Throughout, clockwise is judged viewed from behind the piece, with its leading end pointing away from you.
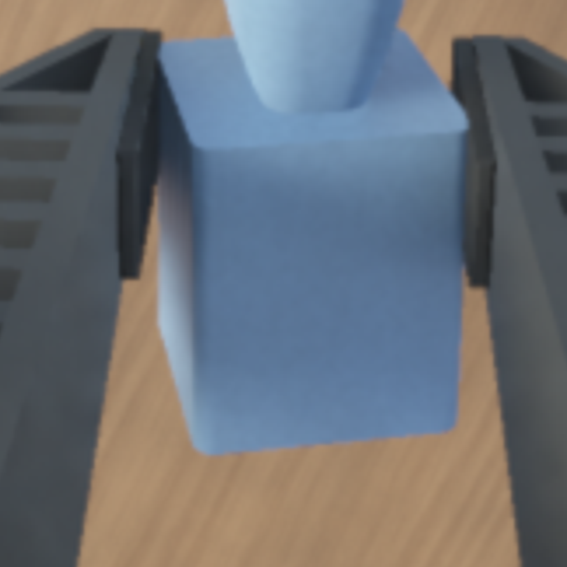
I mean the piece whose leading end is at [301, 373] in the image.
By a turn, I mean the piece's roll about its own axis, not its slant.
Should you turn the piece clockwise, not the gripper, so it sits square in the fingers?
Yes
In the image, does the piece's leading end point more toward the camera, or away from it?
Away
